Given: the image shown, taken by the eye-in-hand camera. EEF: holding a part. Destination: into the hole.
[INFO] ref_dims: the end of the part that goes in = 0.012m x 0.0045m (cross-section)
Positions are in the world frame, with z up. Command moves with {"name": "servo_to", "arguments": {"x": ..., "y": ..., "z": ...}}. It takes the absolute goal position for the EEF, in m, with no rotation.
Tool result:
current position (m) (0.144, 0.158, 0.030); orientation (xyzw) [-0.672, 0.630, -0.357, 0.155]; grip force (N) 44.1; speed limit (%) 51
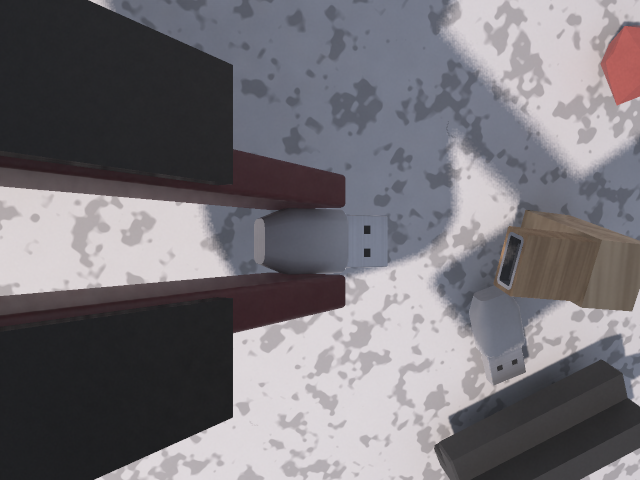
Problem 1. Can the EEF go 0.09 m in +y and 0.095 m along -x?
{"name": "servo_to", "arguments": {"x": 0.049, "y": 0.248, "z": 0.030}}
